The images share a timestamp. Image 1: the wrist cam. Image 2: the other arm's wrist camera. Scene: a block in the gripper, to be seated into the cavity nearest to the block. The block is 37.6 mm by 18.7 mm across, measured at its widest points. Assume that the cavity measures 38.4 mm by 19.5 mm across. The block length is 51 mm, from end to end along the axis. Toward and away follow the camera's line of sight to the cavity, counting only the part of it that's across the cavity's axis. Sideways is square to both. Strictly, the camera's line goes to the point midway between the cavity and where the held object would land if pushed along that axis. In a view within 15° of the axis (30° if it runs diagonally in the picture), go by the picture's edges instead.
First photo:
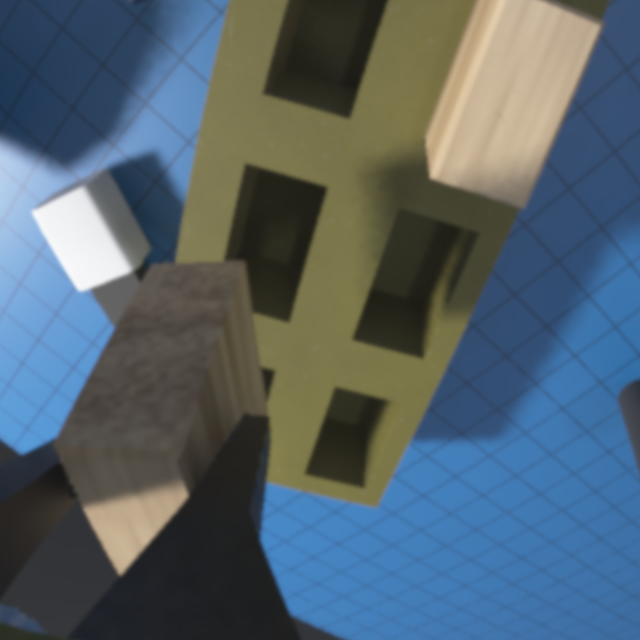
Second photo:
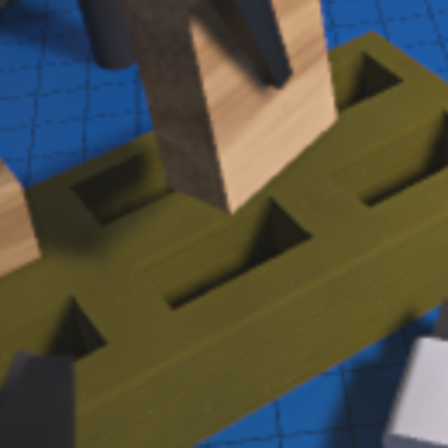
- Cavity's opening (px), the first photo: [267, 248]
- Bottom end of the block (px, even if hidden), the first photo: [213, 340]
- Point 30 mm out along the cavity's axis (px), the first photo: [240, 319]
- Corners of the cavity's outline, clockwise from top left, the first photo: [245, 162], [329, 187], [289, 323], [215, 302]
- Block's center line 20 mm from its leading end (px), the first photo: [192, 404]
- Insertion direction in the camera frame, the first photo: [0.00, -0.51, 0.86]
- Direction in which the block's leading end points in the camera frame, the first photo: [-0.05, -0.50, 0.87]
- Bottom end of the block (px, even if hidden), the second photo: [254, 155]
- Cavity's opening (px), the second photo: [223, 250]
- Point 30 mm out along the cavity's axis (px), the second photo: [206, 151]
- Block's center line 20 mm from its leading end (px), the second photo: [240, 82]
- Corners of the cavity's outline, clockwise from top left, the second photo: [133, 263], [269, 195], [313, 237], [172, 311]
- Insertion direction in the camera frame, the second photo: [0.11, 0.82, 0.57]
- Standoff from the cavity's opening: 2.7 cm
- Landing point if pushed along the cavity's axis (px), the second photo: [266, 244]
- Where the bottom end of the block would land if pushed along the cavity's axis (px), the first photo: [241, 274]
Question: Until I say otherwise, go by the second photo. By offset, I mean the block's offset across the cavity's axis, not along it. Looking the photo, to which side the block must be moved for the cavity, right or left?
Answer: Left
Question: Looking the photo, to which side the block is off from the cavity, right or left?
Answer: Right
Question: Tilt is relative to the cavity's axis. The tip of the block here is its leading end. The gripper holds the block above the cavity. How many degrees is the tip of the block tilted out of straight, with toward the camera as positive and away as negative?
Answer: +1.6°
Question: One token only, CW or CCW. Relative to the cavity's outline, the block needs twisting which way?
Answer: CW
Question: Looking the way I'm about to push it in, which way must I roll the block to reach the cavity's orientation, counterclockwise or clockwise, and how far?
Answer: Clockwise, 18.4°.
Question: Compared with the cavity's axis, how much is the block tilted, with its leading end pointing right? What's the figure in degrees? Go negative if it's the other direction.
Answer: 2.5
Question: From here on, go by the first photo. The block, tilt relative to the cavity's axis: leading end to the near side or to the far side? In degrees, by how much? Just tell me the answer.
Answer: Far side, 1.9°
